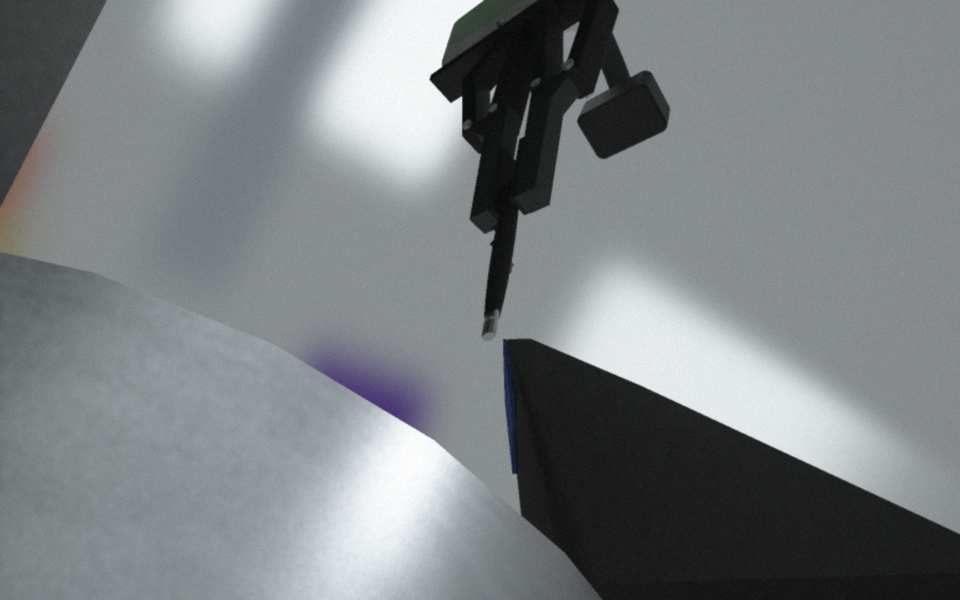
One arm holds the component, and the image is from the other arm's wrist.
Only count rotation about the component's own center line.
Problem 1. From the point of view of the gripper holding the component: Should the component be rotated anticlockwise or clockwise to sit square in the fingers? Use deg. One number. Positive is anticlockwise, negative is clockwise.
18
